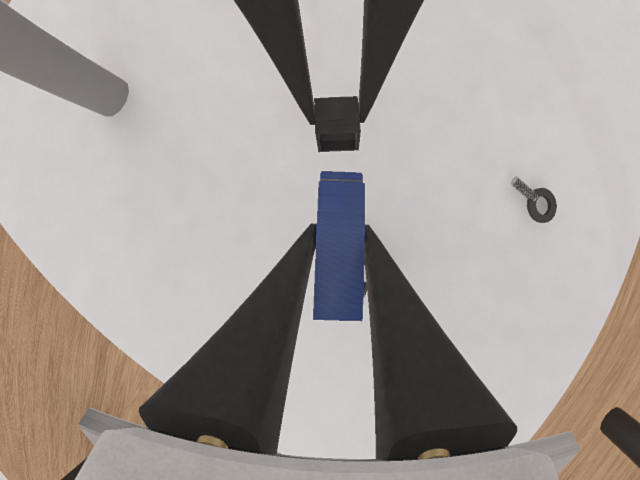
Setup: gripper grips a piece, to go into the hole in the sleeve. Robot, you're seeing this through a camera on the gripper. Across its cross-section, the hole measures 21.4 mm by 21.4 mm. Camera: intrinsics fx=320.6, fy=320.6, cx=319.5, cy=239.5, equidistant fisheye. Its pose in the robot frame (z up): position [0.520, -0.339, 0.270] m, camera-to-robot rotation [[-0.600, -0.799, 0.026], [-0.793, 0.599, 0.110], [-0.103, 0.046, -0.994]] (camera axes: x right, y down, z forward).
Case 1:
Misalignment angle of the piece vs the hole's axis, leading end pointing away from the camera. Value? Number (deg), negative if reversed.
1
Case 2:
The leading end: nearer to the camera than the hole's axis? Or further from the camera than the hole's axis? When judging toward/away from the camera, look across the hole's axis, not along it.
Nearer
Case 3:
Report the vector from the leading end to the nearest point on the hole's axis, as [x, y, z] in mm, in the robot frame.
[-2.0, 2.2, -13.1]
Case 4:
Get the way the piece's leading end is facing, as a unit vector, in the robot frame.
[0.77, -0.60, -0.23]
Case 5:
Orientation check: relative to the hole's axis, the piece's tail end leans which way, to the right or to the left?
Left
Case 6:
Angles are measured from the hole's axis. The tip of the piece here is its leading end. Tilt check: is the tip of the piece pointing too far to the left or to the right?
right
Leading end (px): (340, 179)
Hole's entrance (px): (338, 142)
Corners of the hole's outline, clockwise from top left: (318, 134), (357, 132), (355, 149), (321, 150)
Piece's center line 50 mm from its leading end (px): (338, 276)
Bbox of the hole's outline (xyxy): [318, 132, 357, 150]
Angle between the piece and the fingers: 56°
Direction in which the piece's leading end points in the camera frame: [0.04, -0.98, 0.18]
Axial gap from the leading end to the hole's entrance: 28 mm
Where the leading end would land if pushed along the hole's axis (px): (338, 131)
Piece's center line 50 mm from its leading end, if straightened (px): (344, 276)
